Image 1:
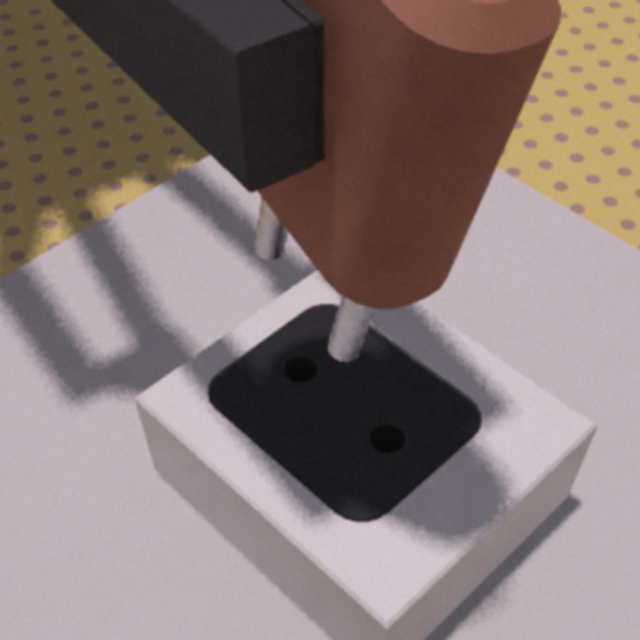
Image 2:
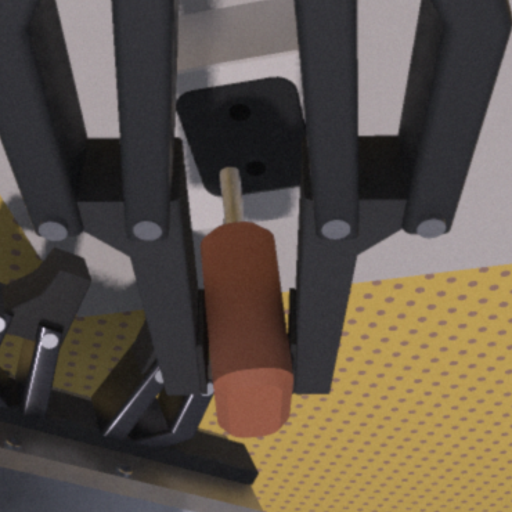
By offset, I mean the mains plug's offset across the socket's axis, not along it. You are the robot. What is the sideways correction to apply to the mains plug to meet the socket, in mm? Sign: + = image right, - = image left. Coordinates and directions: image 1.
+5.4 mm
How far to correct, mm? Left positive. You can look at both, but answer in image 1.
-5.4 mm
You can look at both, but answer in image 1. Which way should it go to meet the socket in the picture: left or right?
Right
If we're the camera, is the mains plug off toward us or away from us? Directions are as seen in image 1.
away from us
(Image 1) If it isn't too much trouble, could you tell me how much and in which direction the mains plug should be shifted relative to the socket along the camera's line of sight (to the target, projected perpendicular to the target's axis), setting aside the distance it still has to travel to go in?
1.1 mm toward the camera
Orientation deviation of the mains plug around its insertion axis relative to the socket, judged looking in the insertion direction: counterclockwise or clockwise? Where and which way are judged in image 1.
clockwise
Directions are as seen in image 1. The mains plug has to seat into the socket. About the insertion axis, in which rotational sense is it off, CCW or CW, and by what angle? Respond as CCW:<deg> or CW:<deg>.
CW:11
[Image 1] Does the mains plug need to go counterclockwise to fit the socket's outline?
Yes
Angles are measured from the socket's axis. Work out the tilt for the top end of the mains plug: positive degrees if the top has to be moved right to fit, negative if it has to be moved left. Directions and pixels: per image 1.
-10°
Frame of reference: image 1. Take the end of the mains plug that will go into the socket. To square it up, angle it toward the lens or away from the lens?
Toward the lens
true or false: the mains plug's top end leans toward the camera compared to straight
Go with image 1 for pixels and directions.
true
